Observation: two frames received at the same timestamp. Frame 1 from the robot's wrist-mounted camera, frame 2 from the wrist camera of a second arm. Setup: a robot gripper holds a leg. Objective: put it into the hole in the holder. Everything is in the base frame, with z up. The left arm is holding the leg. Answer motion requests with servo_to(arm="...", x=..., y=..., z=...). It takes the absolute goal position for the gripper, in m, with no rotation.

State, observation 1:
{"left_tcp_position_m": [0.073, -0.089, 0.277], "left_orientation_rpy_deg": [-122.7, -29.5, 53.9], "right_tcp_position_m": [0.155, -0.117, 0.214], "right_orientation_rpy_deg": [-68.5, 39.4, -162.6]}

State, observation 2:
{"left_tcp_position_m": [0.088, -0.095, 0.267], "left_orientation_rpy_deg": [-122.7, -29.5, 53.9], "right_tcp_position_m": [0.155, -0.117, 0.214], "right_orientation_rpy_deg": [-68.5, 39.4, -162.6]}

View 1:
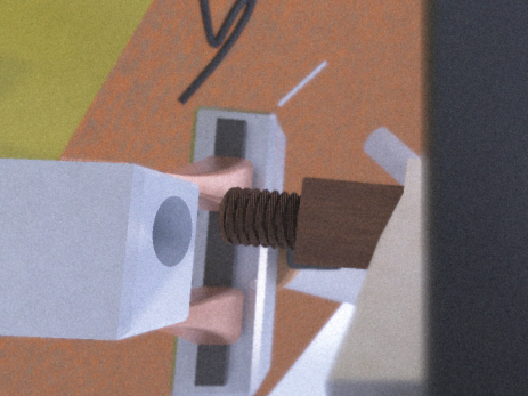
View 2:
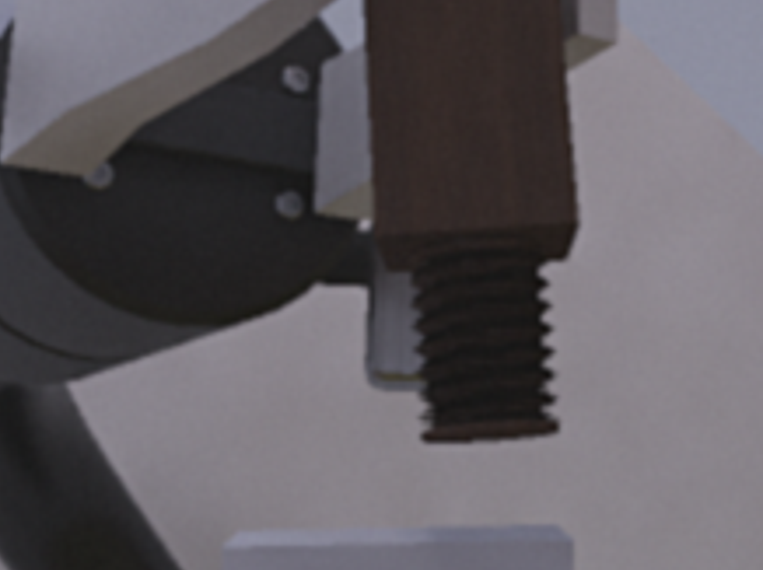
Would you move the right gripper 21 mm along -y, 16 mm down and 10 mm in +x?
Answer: servo_to(arm="right", x=0.165, y=-0.138, z=0.198)
